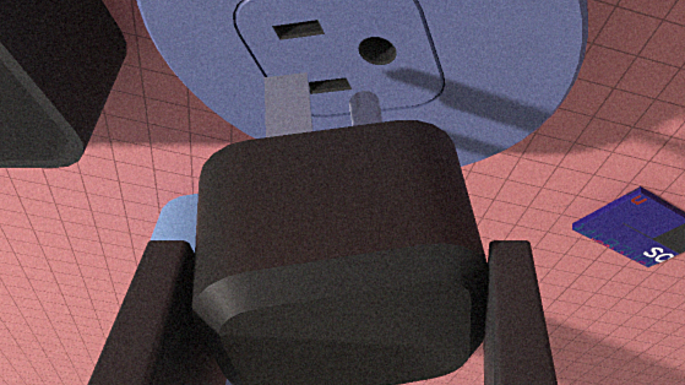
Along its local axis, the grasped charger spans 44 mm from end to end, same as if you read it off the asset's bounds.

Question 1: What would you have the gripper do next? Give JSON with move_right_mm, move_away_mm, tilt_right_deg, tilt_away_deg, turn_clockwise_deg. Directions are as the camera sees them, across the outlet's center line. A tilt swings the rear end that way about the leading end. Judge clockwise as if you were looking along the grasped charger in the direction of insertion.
{"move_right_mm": 0.9, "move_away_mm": -2.0, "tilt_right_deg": -12, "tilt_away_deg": 11, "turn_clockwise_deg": -13}
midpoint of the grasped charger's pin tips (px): (326, 105)
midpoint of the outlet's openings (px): (343, 55)
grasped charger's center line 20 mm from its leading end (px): (337, 198)
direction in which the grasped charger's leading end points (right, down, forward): [-0.19, -0.76, 0.62]
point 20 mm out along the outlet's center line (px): (323, 152)
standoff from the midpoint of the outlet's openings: 9.4 mm
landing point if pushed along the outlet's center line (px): (335, 62)
